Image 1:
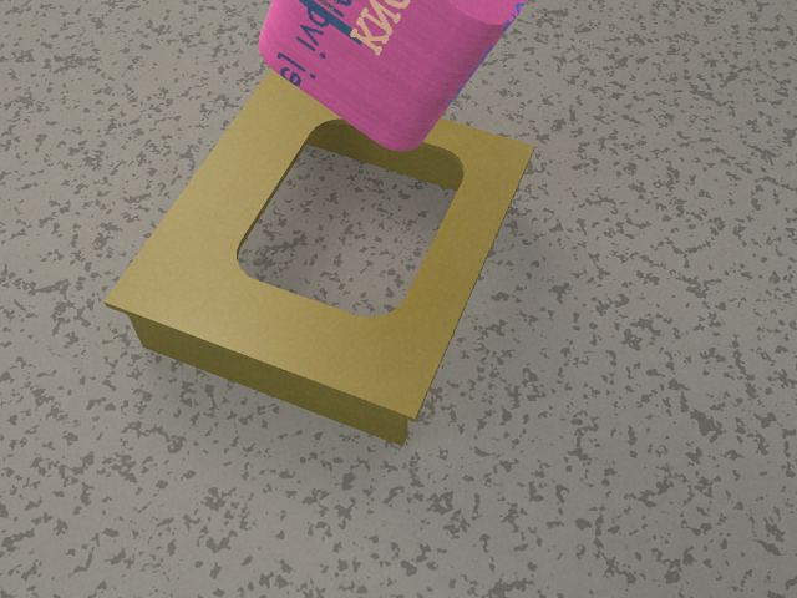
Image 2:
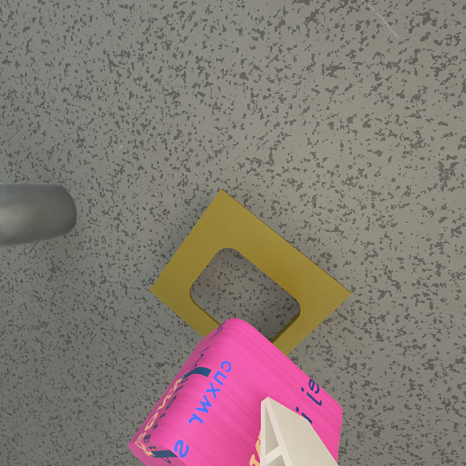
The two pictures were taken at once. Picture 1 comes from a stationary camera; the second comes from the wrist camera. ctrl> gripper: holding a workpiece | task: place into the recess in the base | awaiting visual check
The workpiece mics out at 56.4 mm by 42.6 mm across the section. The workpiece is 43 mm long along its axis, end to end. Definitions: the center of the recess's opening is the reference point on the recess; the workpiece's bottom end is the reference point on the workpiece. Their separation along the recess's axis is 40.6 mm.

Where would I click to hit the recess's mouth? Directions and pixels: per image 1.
(354, 210)
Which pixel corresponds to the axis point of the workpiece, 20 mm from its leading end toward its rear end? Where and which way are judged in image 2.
(242, 425)
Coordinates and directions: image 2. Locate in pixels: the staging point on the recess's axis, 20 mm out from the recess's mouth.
(234, 318)
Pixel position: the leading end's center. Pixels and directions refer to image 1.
(383, 33)
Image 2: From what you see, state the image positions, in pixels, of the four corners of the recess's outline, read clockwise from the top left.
(225, 241), (307, 308), (257, 358), (183, 295)
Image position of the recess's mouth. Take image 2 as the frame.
(242, 301)
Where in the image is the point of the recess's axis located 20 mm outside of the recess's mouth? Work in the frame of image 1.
(351, 157)
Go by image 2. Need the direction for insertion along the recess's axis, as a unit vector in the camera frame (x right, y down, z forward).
[0.24, -0.18, 0.95]
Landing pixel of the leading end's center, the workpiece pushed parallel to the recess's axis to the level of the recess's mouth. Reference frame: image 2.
(271, 325)
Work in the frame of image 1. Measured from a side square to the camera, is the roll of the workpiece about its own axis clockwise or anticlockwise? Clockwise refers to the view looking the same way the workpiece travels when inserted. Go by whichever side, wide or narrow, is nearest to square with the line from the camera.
clockwise
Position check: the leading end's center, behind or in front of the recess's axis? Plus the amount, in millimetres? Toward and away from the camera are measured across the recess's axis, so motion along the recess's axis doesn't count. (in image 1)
19.7 mm behind
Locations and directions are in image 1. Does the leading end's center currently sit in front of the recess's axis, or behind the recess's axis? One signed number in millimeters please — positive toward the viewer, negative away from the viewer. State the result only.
-19.7
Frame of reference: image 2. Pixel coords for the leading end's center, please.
(262, 375)
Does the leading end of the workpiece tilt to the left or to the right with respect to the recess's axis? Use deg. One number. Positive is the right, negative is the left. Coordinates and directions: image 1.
-21
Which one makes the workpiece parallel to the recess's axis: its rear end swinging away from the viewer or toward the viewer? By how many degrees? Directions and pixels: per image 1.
10° away
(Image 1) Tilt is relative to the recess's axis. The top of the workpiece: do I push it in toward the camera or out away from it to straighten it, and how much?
Out away from the camera, 10 degrees
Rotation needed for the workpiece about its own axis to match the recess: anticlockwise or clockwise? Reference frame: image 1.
anticlockwise
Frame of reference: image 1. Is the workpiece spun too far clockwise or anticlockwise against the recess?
clockwise
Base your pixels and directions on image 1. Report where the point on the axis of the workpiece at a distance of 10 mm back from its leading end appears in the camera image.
(399, 4)
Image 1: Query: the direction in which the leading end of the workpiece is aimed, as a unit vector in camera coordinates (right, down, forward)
[-0.38, 0.38, 0.84]
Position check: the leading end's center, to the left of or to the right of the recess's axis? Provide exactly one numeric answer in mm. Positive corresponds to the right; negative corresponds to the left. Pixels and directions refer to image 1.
8.7
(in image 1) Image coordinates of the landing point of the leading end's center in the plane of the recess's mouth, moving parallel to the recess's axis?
(385, 153)
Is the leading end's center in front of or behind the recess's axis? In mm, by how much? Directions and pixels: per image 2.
7.8 mm behind
